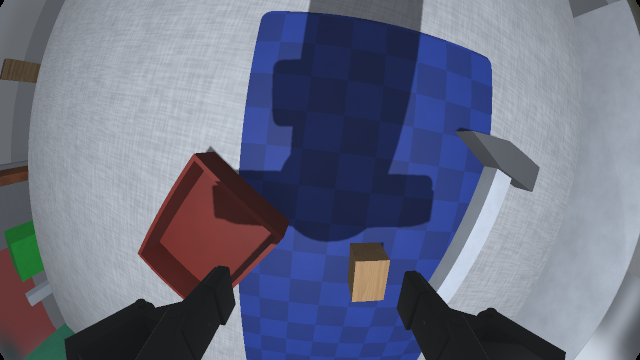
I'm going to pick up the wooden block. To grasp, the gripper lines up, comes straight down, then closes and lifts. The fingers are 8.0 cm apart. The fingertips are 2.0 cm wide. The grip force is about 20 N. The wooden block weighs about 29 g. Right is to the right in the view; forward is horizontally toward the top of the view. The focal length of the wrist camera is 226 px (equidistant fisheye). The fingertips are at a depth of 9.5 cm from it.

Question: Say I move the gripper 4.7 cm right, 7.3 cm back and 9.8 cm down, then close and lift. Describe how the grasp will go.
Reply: It's held firmly, and lifts cleanly.
